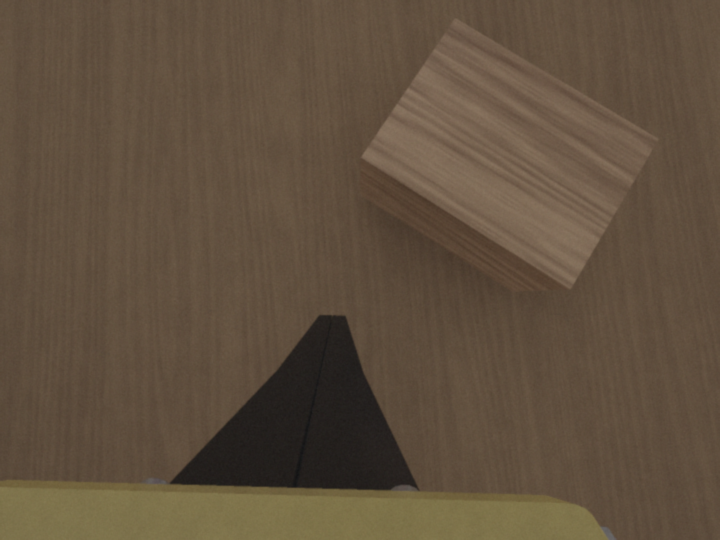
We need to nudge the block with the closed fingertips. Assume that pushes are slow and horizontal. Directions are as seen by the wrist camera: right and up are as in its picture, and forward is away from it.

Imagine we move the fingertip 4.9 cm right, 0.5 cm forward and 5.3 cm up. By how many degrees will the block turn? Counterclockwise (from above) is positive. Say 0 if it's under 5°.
0
